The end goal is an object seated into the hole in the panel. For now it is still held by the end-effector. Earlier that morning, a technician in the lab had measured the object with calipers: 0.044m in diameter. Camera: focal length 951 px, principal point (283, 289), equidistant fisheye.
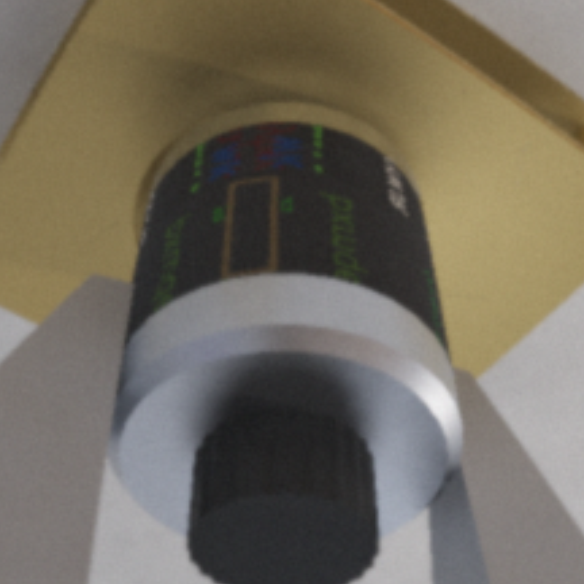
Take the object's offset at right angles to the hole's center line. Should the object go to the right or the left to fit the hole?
It should go to the left.

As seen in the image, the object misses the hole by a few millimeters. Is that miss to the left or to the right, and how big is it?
To the right, 1 mm

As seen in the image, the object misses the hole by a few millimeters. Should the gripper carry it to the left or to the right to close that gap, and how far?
To the left, 1 mm

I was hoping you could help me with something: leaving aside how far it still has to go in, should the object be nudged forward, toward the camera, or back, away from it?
back

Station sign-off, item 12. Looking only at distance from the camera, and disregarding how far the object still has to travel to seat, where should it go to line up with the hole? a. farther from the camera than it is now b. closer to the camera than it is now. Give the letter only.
a
